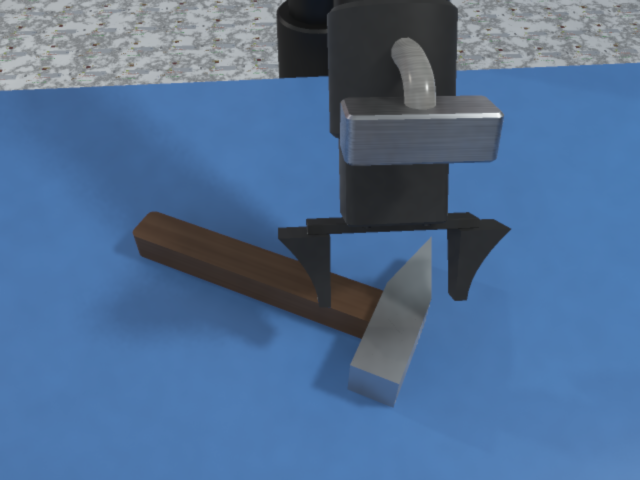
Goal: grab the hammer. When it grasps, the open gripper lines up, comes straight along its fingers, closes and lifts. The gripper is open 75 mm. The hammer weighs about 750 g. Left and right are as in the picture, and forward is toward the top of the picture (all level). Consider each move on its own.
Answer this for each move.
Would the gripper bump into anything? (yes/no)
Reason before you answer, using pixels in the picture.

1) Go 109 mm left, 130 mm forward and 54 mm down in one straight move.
Path of the gripper's tip: (391, 300) to (239, 209)
Height above the table: 48 mm to -7 mm
After 43 mm, a finger hits the hammer at (403, 265).
Answer: yes

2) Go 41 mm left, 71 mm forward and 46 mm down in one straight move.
Path of the gripper's tip: (391, 300) to (321, 258)
Height above the table: 48 mm to 2 mm
After 28 mm, a finger hits the hammer at (431, 277).
Answer: yes

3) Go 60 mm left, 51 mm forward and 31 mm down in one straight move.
Path of the gripper's tip: (391, 300) to (295, 266)
Height above the table: 48 mm to 17 mm
After 37 mm, a finger hits the hammer at (410, 276).
Answer: yes
